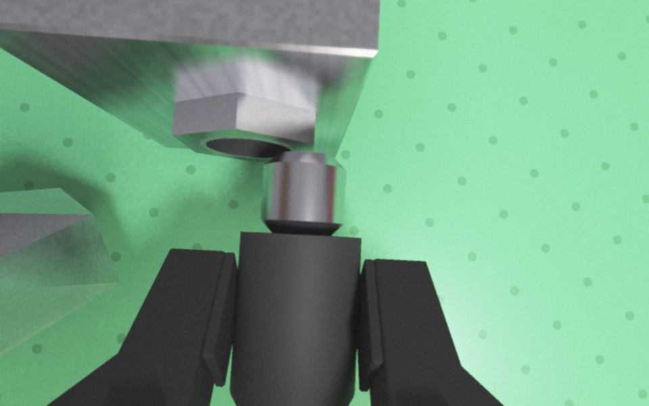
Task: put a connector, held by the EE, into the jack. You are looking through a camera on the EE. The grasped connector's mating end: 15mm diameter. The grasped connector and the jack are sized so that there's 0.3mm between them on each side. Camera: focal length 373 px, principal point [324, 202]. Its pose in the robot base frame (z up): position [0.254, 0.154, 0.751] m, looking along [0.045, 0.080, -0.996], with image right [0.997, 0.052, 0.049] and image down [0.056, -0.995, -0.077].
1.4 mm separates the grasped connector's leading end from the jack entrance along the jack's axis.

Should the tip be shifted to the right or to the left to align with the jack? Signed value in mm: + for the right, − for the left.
-10.4

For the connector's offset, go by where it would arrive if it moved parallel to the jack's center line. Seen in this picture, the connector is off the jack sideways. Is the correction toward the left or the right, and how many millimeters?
Toward the left, 10.4 mm

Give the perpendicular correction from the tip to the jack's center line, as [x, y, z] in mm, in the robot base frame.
[-10.6, 0.0, -2.0]

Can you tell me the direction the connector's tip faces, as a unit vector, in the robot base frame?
[0.00, 1.00, 0.00]

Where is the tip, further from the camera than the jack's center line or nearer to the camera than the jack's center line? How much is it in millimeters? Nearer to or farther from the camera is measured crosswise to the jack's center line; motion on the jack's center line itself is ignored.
3.0 mm nearer

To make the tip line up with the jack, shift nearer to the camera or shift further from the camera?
further

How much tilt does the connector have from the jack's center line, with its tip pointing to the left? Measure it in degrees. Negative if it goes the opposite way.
0
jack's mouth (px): [249, 148]
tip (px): [306, 157]
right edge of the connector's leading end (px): [334, 159]
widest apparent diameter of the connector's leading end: 58 px
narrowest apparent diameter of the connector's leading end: 11 px
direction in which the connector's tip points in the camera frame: [0.05, -1.00, 0.08]
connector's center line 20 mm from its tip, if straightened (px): [299, 268]
